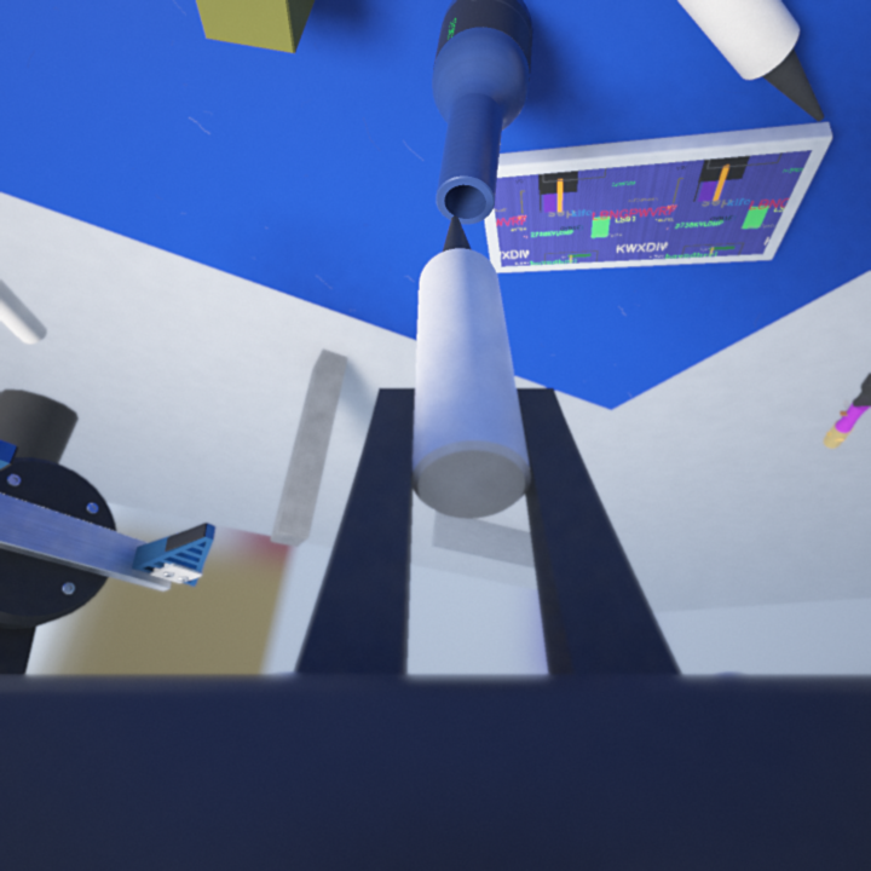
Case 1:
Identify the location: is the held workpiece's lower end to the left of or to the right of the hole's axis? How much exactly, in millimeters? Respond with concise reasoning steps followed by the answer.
Tip at (455, 220), hole at (465, 202)
Gap along the axis ≈ 9.7 mm
Pushed straight in, it lands at (458, 195)
Its miss has a component of 7.5 px to the left
Scale that way ≈ 3.41 px/mm
Offset = 7.5 / 3.41 = 2.2 mm
So: left, 2.2 mm

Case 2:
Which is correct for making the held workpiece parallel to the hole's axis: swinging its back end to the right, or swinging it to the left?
left

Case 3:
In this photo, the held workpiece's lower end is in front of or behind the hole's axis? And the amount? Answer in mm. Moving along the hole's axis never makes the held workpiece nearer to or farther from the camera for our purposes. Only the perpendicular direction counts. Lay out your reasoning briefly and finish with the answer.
Tip at (455, 220), hole at (465, 202)
Gap along the axis ≈ 9.7 mm
Pushed straight in, it lands at (458, 195)
Its miss has a component of 6.0 px toward the viewer
Scale that way ≈ 2.78 px/mm
Offset = 6.0 / 2.78 = 2.2 mm
So: in front, 2.2 mm

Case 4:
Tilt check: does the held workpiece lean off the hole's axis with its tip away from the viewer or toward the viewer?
away
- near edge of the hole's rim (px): (467, 185)
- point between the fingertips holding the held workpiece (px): (465, 398)
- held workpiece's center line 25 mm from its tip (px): (457, 262)
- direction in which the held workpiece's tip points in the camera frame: [0.00, -0.71, 0.71]
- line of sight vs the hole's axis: 42°
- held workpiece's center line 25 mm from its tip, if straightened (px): (445, 289)
